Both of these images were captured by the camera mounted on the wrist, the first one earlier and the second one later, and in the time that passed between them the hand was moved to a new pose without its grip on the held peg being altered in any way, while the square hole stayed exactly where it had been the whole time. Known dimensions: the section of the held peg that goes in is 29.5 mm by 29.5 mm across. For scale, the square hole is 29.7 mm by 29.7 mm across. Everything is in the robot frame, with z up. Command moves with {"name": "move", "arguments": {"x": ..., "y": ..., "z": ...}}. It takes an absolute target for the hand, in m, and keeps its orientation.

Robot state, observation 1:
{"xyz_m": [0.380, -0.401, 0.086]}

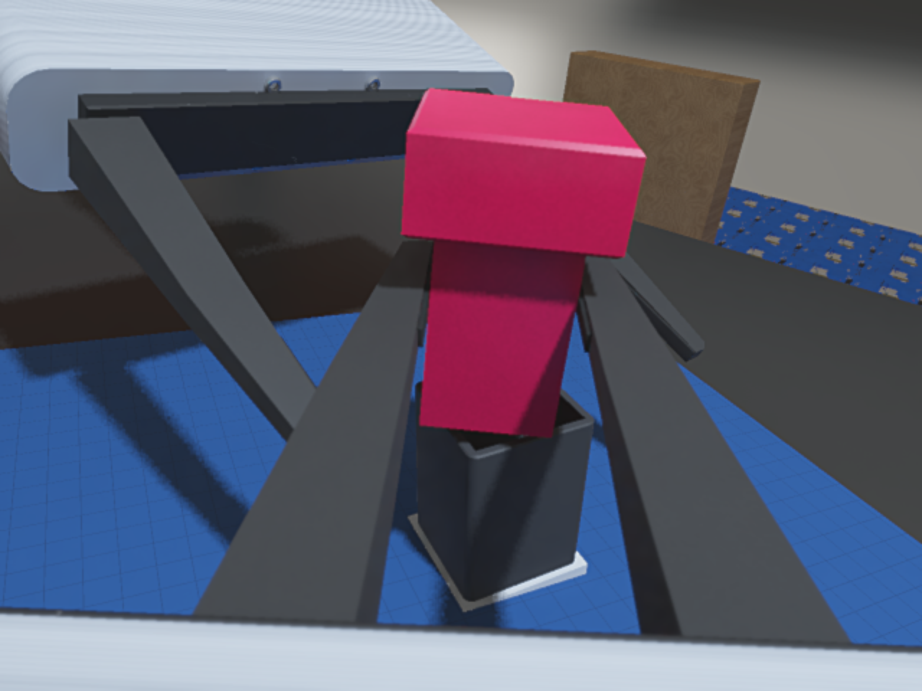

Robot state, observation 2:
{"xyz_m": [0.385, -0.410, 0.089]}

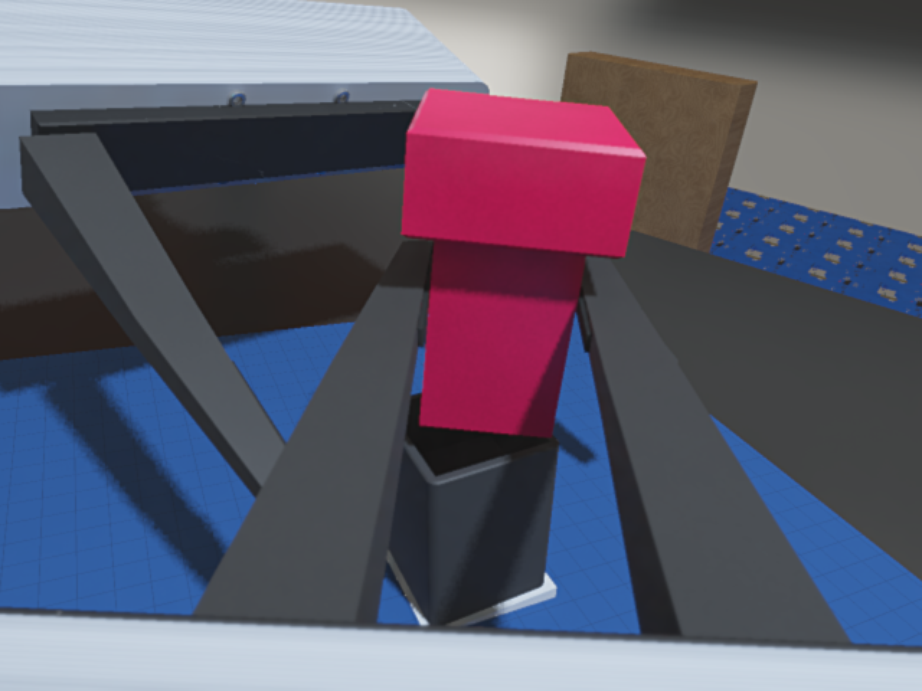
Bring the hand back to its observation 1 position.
{"name": "move", "arguments": {"x": 0.380, "y": -0.401, "z": 0.086}}

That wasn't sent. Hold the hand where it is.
{"name": "move", "arguments": {"x": 0.385, "y": -0.410, "z": 0.089}}
